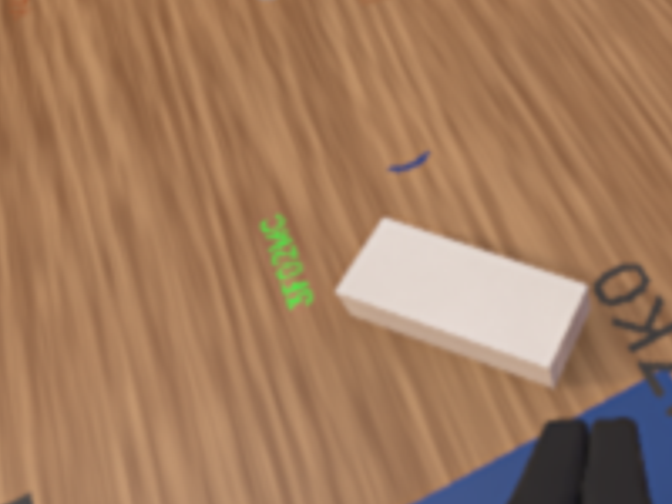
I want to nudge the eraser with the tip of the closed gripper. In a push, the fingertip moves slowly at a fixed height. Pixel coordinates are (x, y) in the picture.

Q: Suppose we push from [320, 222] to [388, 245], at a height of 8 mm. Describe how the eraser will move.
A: It slides along with almost no turn.
